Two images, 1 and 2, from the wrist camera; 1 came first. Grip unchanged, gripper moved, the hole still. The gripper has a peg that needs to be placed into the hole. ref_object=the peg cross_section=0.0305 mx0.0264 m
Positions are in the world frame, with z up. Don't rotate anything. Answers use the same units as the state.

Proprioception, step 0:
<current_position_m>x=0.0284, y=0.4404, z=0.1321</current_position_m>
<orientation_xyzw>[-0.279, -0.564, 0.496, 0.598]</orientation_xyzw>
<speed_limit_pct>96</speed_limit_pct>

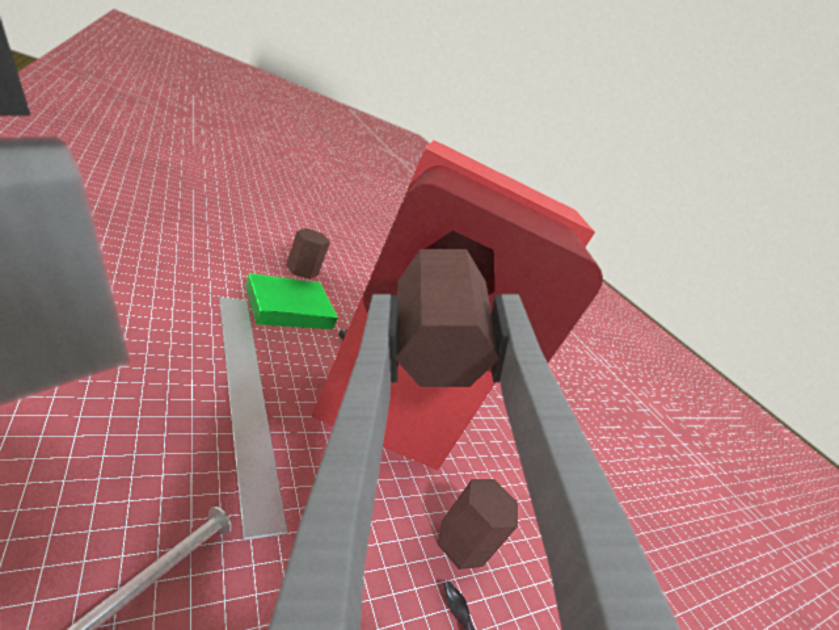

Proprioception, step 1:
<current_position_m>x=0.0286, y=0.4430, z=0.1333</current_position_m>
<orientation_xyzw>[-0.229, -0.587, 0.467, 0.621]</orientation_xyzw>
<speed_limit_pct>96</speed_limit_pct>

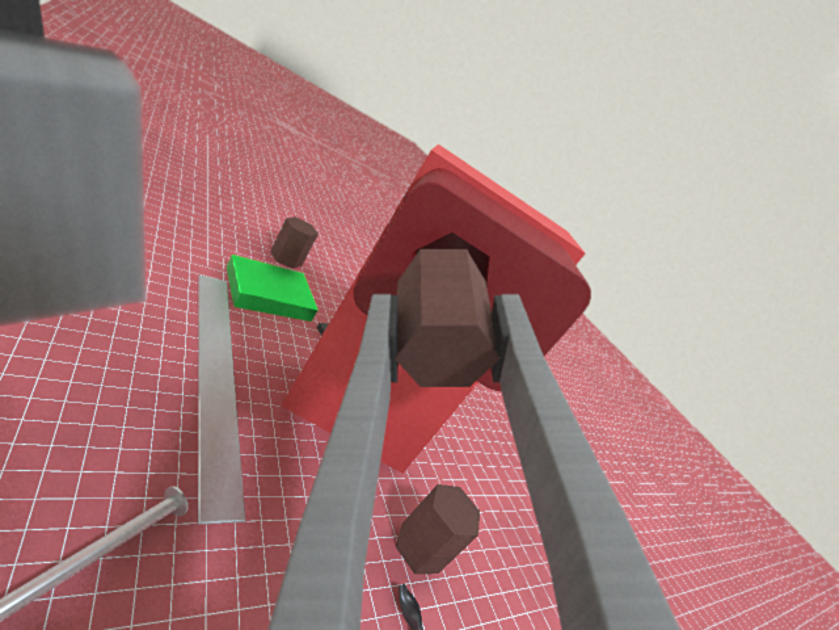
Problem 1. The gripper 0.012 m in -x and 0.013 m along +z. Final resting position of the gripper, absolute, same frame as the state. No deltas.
x=0.0166, y=0.4430, z=0.1463
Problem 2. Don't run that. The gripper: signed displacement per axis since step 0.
x=0.0002, y=0.0026, z=0.0012
